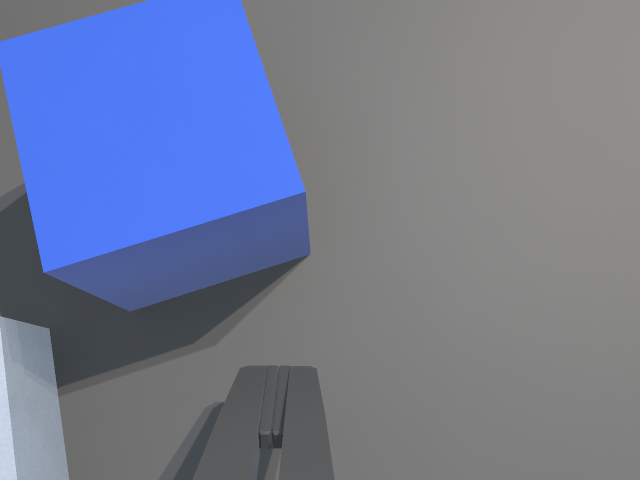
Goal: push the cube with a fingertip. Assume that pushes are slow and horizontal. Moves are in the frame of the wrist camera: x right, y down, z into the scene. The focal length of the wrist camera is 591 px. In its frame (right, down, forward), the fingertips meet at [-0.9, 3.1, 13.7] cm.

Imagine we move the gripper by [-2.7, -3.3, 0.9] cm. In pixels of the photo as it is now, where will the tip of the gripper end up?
[173, 229]

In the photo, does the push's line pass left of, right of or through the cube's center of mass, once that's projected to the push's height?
Left of it

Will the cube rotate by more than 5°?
Yes.

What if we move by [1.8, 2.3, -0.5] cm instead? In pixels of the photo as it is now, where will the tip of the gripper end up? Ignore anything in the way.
[358, 479]

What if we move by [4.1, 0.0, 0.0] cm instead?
[457, 372]

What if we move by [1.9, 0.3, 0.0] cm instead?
[362, 383]

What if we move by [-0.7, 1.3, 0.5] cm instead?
[252, 423]
